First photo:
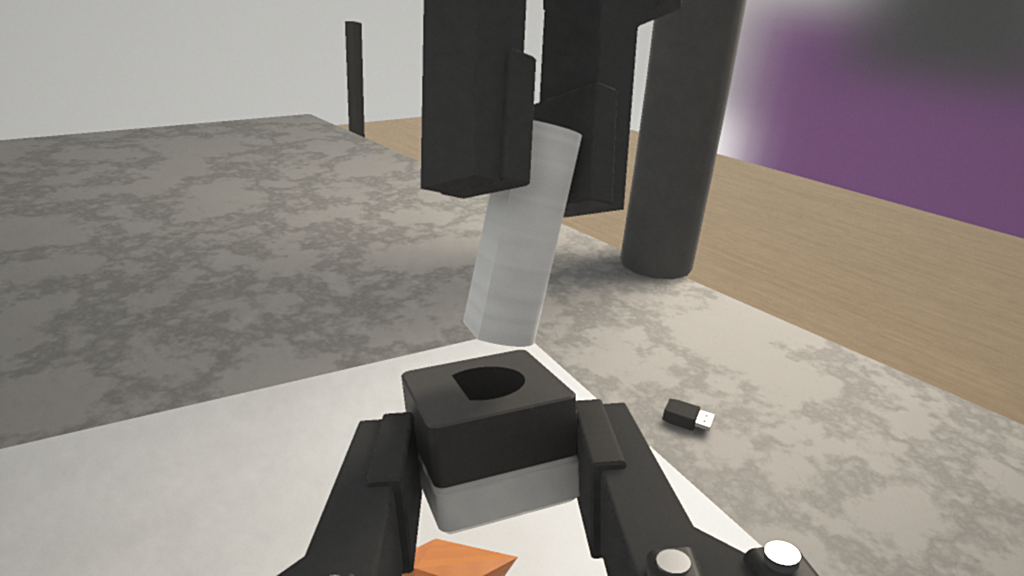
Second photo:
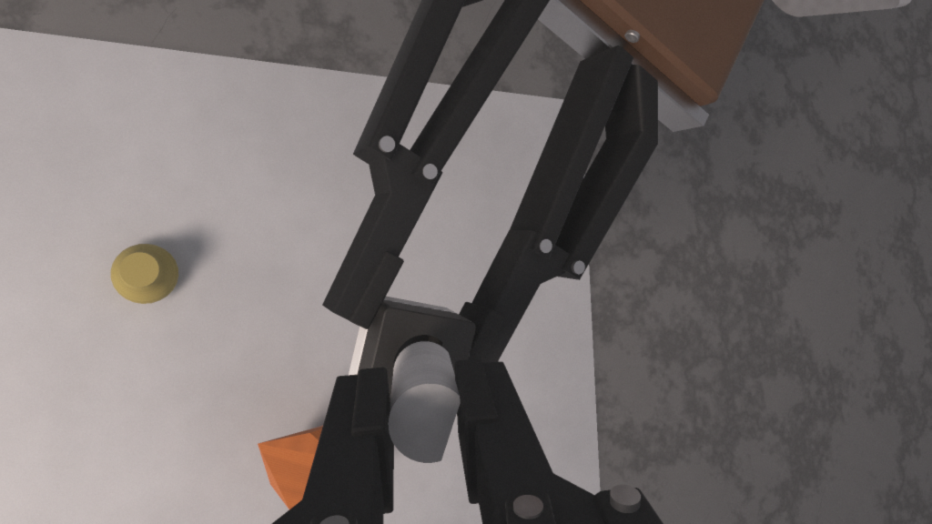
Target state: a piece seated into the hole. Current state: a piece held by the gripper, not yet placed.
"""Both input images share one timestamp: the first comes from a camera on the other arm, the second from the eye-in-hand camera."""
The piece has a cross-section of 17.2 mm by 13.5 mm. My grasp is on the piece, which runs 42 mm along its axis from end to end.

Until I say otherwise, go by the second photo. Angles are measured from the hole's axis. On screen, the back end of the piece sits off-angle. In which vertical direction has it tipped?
Up

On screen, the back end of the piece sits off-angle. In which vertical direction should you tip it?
Down

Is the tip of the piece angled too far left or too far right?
Too far right

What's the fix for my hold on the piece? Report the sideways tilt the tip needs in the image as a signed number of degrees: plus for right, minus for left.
-17°

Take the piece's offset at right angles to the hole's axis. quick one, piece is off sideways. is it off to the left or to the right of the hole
to the left

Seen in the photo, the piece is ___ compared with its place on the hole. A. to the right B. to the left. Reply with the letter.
B

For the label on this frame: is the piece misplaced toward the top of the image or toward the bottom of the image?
Top

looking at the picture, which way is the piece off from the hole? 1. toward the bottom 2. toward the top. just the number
2

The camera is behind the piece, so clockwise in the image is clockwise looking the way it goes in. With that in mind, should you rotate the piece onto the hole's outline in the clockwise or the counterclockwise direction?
Rotate it in the counterclockwise direction.

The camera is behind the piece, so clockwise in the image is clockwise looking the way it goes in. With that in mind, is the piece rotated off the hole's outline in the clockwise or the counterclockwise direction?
It's rotated off in the clockwise direction.

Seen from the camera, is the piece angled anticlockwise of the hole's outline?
No
